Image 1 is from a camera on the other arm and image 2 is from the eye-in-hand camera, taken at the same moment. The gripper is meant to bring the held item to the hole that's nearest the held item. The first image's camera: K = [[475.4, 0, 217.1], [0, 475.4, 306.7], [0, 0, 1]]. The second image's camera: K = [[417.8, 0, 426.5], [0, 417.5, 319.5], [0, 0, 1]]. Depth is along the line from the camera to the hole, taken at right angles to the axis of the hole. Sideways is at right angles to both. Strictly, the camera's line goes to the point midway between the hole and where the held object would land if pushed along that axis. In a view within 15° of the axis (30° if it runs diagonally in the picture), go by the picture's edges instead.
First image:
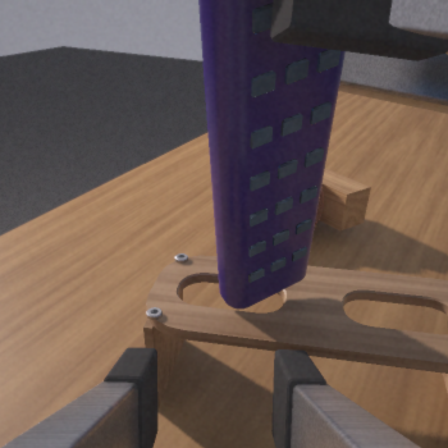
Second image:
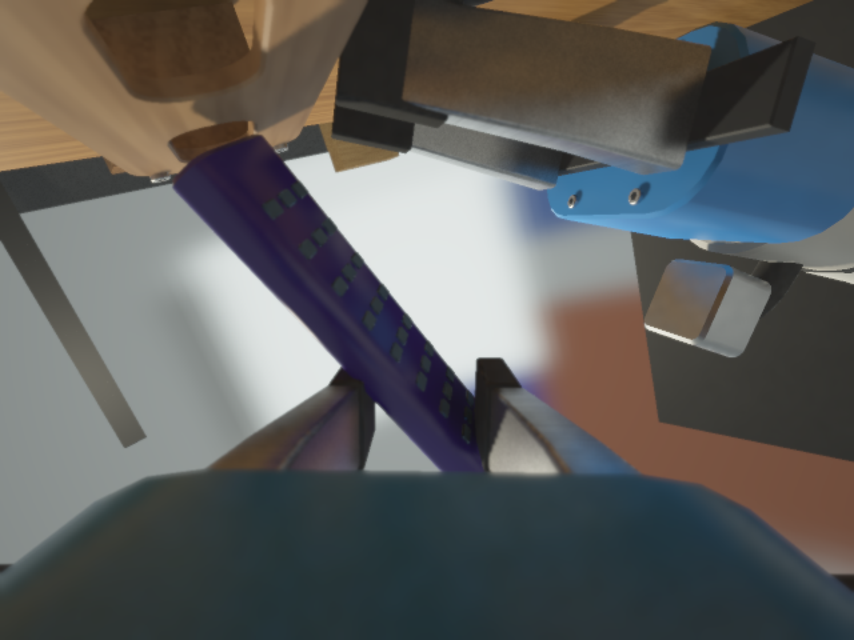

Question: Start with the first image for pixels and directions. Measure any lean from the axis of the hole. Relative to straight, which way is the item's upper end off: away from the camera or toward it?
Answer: Its upper end is off toward the camera.
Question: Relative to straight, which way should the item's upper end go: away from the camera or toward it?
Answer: Its upper end should go away from the camera.
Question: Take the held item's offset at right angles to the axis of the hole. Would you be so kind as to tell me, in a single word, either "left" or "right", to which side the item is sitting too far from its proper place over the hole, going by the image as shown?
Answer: right
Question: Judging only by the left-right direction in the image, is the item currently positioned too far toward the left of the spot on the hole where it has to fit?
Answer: No
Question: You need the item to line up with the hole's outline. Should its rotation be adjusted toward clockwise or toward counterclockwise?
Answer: It should be adjusted toward clockwise.
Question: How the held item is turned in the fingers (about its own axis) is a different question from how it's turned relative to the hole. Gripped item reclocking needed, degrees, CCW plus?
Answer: -11°
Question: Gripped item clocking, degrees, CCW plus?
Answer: +11°
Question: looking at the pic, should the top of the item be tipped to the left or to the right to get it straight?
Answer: right
